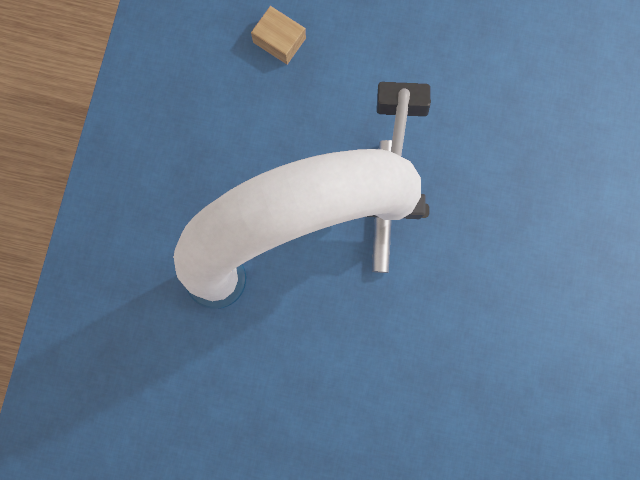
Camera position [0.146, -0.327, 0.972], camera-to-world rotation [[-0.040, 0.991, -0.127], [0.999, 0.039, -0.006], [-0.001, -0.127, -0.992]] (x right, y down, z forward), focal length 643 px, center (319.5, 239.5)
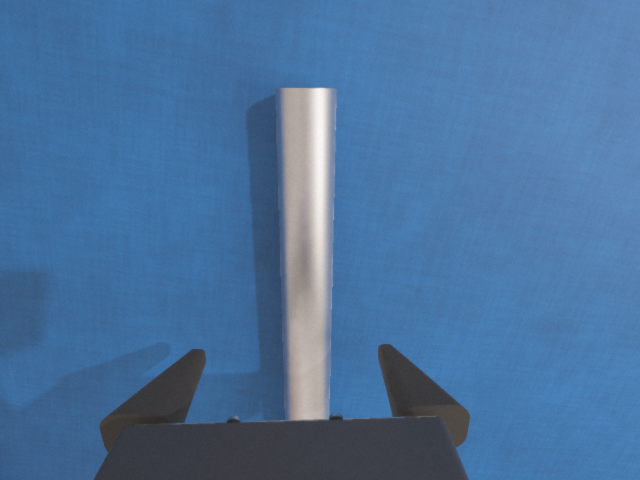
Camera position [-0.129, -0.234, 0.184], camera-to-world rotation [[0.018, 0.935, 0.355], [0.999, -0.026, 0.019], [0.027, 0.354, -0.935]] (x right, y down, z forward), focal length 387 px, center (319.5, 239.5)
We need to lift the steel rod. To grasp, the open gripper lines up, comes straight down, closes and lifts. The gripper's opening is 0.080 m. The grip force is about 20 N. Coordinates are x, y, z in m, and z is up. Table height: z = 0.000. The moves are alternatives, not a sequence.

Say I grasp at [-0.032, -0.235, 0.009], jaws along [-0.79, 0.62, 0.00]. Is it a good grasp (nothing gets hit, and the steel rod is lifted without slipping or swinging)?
No

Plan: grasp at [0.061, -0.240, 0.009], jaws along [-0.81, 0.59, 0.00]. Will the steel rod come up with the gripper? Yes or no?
No

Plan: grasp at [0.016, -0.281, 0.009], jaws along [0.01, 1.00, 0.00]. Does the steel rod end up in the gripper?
No

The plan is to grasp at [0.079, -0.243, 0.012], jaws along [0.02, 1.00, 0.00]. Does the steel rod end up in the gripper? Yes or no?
No
